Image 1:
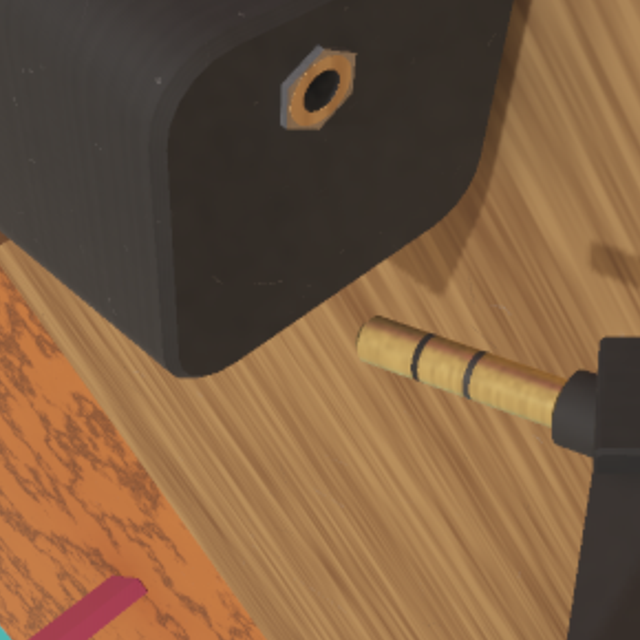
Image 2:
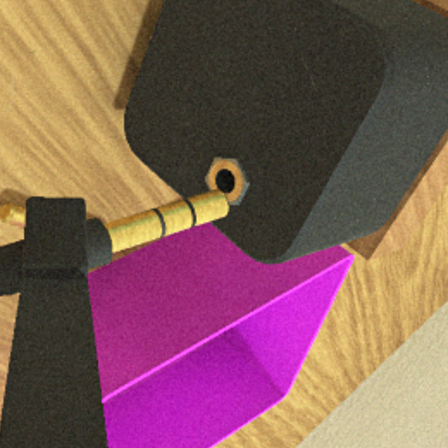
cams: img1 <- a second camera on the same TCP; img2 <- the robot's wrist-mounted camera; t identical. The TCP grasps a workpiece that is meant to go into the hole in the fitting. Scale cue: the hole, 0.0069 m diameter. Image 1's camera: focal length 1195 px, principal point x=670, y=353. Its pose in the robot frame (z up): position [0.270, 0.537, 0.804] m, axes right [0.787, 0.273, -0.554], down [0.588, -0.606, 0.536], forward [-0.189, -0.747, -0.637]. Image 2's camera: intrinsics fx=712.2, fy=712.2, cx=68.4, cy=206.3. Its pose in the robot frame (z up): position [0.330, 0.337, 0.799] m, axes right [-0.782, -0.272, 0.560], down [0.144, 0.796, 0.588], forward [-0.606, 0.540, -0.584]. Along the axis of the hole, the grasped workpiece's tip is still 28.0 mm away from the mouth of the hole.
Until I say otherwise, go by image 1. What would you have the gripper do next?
Swing the workpiece's back end 18 degrees toward the bottom of the picture and 8 degrees to the far side, pivoting on its tip. Move the workpiece 22.3 mm toward the top of the picture and 1.6 mm to the far side. Then guide it straight in.
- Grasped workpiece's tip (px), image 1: x=366, y=336
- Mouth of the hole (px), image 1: x=321, y=90
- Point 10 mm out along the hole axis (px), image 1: x=375, y=131
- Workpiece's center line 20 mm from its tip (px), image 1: x=499, y=382
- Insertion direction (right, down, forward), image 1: [-0.79, -0.59, 0.19]
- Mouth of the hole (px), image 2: x=225, y=181
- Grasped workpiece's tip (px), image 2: x=223, y=201
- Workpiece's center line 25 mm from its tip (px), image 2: x=122, y=233
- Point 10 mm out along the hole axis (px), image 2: x=200, y=186
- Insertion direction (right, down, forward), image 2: [0.78, -0.14, 0.61]
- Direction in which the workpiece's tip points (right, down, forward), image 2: [0.91, -0.27, 0.32]
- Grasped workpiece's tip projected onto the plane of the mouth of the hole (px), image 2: x=298, y=185
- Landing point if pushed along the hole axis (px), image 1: x=212, y=214
